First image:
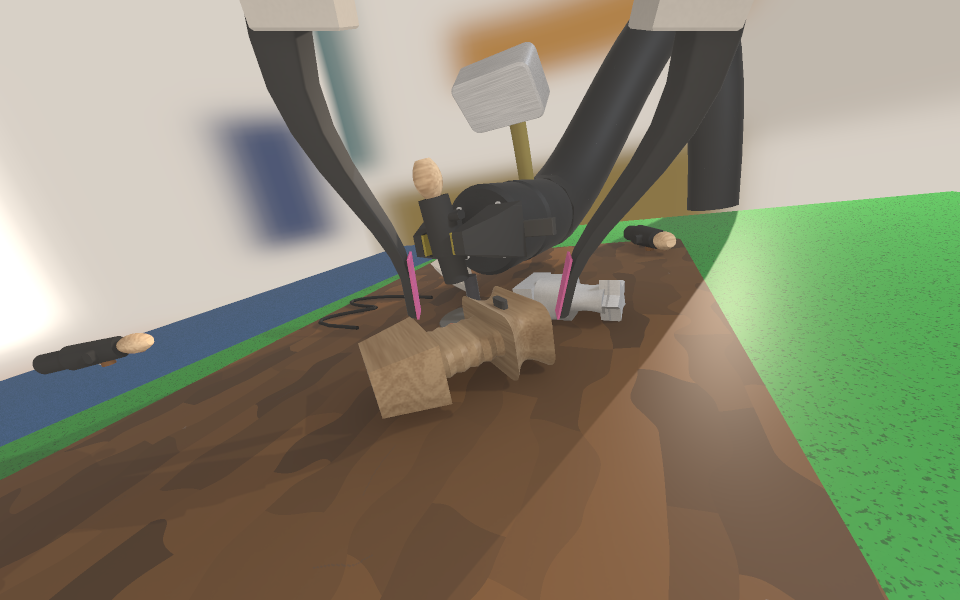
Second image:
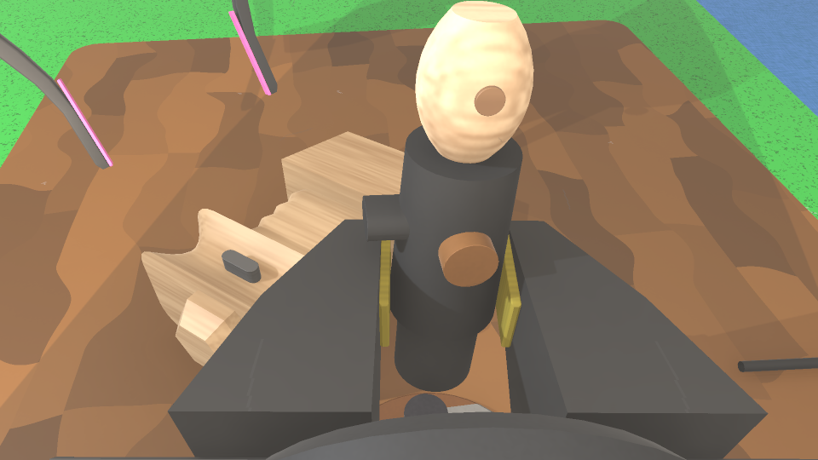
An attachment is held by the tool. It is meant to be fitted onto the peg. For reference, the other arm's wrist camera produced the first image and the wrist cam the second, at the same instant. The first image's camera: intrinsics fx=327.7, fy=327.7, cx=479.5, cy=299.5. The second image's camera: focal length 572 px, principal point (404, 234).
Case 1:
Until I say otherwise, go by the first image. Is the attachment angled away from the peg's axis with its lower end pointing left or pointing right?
Right
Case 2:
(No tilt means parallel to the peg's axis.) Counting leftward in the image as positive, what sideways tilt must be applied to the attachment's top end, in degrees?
-4.9°
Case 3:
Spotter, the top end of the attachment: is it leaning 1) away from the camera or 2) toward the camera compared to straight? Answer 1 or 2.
2
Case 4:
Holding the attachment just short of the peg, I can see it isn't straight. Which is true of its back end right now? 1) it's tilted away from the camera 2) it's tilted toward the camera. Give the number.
2
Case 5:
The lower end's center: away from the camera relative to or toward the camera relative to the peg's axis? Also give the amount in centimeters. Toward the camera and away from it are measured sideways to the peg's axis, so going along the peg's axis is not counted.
0.9 cm toward
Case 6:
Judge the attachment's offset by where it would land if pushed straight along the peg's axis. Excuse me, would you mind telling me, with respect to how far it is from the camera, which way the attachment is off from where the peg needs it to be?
Too near the camera
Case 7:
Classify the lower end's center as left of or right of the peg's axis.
Left
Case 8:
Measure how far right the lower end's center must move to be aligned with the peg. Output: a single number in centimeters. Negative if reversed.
0.9
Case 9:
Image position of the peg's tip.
(469, 275)
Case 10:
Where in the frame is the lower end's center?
(457, 279)
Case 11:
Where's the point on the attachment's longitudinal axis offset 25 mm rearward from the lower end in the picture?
(446, 244)
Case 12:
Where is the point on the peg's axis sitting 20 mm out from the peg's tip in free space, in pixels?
(464, 247)
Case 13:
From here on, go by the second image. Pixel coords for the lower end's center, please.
(432, 360)
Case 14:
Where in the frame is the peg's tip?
(426, 413)
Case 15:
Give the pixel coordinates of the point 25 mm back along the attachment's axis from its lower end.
(444, 279)
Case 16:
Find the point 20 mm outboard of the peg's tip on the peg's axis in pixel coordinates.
(430, 358)
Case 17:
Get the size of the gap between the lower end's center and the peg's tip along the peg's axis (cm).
0.1
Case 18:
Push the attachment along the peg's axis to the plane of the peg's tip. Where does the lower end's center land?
(432, 362)
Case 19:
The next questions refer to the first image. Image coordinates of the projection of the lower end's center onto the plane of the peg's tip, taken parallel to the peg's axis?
(457, 281)
